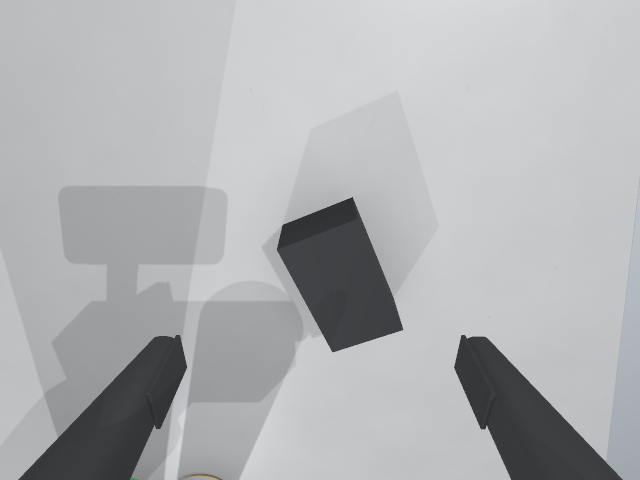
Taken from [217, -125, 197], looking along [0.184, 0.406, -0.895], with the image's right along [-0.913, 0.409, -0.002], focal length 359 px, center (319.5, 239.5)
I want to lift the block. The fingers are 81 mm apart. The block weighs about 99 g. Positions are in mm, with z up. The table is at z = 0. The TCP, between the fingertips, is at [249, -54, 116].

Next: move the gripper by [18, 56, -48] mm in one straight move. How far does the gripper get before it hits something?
All the way

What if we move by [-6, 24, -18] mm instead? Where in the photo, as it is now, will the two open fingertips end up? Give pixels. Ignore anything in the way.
[250, 355] and [471, 355]

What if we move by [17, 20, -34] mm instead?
[204, 337] and [400, 337]

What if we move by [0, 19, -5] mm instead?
[222, 380] and [466, 381]
